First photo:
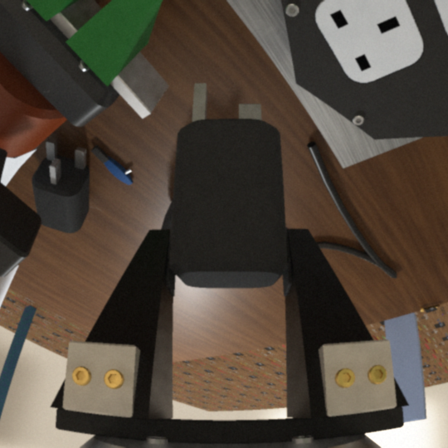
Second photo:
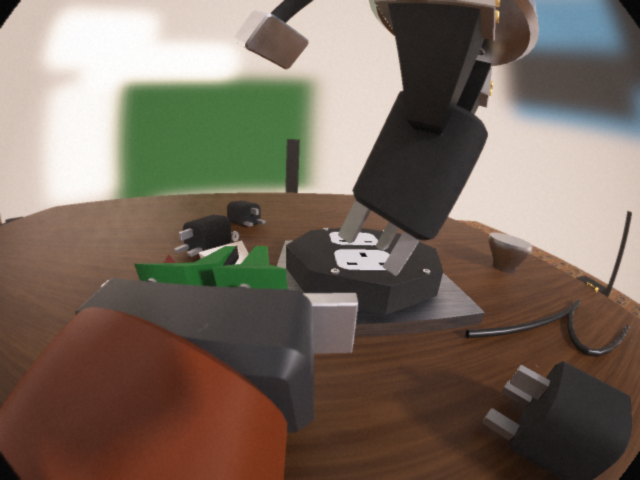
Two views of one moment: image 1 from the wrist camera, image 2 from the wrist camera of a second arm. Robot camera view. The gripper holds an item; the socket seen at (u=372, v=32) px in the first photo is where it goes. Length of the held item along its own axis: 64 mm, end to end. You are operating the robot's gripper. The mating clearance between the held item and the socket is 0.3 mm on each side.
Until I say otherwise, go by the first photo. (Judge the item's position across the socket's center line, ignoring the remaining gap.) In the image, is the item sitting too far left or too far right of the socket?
Left
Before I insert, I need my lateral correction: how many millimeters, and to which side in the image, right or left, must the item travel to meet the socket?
59 mm, right
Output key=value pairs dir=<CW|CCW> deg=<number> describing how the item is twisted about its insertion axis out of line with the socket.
dir=CW deg=37
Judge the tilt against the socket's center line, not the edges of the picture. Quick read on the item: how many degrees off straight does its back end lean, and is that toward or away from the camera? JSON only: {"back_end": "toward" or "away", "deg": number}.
{"back_end": "away", "deg": 22}
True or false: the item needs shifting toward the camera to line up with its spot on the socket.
True
